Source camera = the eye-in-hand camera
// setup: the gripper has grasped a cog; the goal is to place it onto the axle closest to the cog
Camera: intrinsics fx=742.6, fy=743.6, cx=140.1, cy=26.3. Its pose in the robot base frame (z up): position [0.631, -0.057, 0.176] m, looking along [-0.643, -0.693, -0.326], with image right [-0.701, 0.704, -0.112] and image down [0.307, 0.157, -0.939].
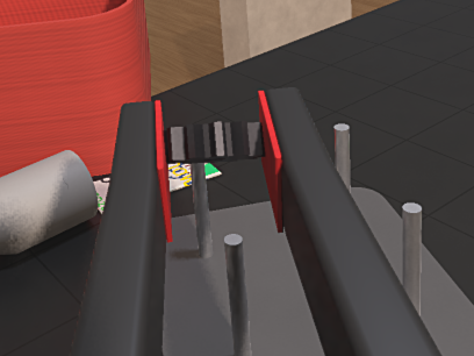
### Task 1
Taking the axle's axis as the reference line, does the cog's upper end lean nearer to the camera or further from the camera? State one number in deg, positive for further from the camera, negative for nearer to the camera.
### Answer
+33
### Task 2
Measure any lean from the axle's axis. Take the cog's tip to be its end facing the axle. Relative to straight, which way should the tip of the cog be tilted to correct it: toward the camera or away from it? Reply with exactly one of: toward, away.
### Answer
away
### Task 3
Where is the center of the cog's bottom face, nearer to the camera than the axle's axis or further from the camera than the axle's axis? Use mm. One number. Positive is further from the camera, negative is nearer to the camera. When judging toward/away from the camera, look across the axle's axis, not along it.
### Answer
-15.4
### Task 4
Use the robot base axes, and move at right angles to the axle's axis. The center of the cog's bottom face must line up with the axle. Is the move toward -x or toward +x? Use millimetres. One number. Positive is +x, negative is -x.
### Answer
-13.6
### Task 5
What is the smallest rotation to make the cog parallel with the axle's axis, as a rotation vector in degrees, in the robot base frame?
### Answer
[-22, 25, 0]
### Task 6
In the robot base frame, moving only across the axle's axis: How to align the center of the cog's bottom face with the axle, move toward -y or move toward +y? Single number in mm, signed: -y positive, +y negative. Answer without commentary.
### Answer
+7.9
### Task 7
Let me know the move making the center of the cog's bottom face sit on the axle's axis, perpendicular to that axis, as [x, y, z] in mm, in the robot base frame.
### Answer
[-13.6, -7.9, 0.0]
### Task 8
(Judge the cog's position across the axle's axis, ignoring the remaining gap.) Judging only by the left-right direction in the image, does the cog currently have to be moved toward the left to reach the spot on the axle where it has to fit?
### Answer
No
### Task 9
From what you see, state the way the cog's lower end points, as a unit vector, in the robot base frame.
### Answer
[0.41, 0.36, -0.84]
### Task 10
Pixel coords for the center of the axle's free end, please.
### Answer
(233, 239)
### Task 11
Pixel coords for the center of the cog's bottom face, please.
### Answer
(214, 159)
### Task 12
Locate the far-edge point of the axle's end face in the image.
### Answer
(232, 233)
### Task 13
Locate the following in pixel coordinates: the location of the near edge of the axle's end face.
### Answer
(233, 245)
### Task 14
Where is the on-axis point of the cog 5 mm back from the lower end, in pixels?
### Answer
(212, 139)
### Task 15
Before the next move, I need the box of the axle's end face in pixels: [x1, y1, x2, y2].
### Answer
[224, 233, 242, 245]
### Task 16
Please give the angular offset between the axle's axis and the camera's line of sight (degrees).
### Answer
55
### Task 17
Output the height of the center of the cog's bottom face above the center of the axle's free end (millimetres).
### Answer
34.7
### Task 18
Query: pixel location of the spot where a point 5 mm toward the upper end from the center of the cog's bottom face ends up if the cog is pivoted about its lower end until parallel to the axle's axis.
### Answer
(212, 141)
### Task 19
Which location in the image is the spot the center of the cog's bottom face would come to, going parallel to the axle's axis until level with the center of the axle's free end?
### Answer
(224, 275)
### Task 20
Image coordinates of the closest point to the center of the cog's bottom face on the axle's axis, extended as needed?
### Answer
(223, 130)
